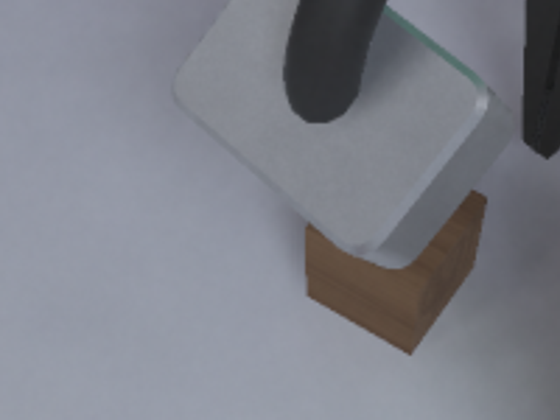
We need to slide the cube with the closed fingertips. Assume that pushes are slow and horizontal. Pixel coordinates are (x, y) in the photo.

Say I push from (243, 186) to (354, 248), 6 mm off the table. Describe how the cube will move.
It slides along with almost no turn.
